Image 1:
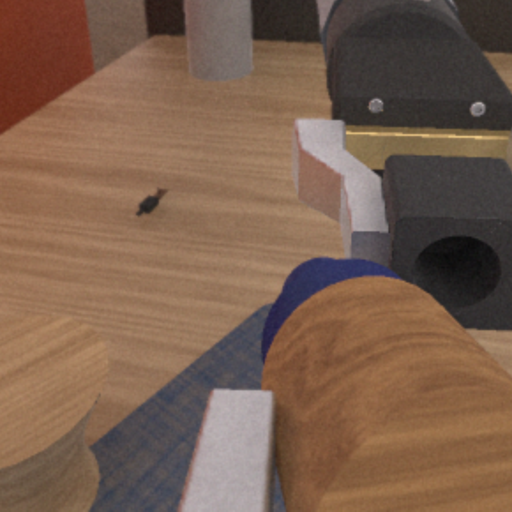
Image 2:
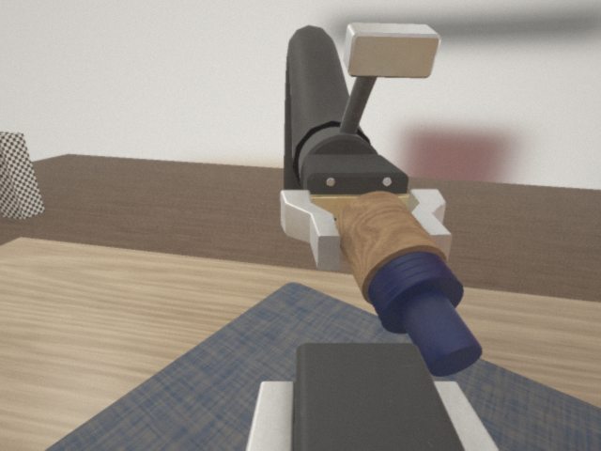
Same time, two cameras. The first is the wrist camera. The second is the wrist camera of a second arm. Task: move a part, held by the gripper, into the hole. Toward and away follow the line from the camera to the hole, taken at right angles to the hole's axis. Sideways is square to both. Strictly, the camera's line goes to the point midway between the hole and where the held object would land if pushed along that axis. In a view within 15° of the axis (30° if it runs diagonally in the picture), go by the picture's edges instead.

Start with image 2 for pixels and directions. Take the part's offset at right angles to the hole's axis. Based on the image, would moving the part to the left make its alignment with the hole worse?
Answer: No
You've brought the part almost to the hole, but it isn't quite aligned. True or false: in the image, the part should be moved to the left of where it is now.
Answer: True
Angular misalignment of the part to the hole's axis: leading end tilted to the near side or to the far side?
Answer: Far side
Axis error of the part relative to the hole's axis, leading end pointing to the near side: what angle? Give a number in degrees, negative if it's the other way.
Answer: -21
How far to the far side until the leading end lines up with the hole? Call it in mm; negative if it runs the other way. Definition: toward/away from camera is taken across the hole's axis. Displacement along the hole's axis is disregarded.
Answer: -13.3
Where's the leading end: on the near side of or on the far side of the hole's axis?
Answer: Far side
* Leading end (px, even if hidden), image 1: (319, 295)
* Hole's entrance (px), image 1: (456, 272)
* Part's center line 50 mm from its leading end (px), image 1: (392, 427)
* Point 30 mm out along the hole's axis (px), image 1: (485, 371)
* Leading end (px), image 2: (456, 362)
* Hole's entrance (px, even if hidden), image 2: (359, 384)
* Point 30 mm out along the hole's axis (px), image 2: (346, 320)
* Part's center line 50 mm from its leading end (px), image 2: (389, 255)
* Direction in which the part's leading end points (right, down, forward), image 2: [0.23, 0.62, -0.75]
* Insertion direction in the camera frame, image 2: [0.00, 0.37, -0.93]
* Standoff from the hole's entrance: 9.5 mm
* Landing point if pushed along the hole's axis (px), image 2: (470, 386)
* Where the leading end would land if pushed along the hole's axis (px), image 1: (320, 269)
